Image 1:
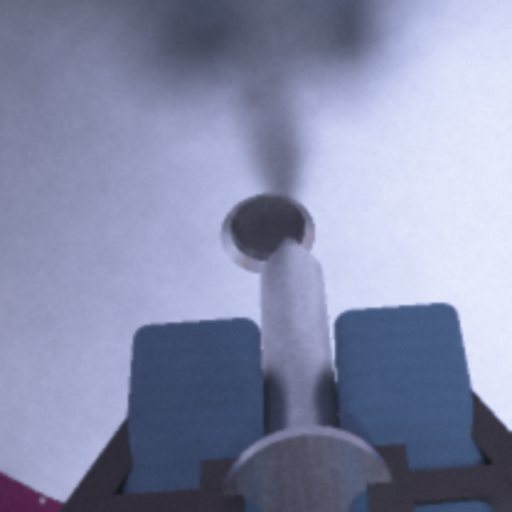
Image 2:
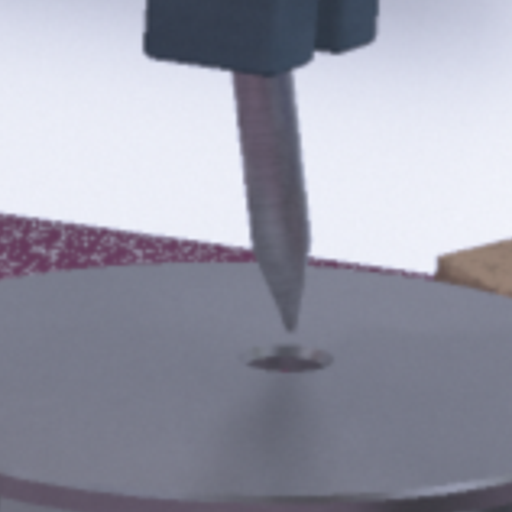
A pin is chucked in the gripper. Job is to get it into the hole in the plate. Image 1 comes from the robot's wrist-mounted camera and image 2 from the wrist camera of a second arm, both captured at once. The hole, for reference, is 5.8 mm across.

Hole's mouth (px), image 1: (268, 234)
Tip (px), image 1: (288, 241)
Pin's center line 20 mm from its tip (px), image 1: (297, 359)
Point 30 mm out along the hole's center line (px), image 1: (276, 501)
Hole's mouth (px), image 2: (286, 358)
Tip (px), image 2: (291, 331)
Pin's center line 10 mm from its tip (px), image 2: (277, 204)
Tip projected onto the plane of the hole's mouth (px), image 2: (290, 352)
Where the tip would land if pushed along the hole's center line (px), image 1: (288, 229)

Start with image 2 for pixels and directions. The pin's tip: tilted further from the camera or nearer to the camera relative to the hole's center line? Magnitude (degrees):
5 degrees nearer

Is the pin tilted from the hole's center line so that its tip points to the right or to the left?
Right

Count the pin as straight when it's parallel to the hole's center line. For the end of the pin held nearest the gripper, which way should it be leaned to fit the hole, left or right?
right

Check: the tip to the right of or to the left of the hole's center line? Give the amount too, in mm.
0.3 mm right

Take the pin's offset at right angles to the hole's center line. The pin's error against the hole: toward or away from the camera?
Away

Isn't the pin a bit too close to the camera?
No

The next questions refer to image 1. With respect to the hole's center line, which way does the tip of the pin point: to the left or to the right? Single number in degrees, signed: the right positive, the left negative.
0
